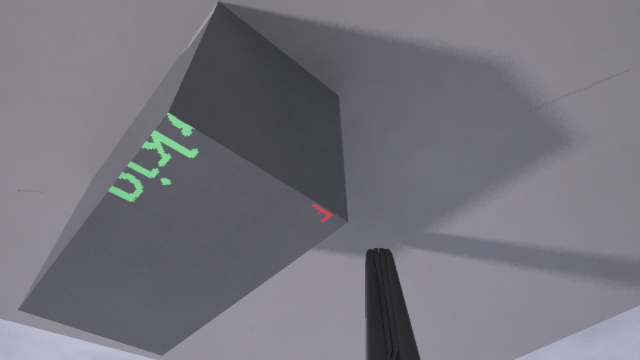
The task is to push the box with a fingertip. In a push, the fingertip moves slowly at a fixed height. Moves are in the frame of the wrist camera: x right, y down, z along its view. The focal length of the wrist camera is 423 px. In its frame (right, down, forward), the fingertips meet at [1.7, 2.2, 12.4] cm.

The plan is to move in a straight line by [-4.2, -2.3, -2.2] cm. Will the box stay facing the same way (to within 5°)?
Yes
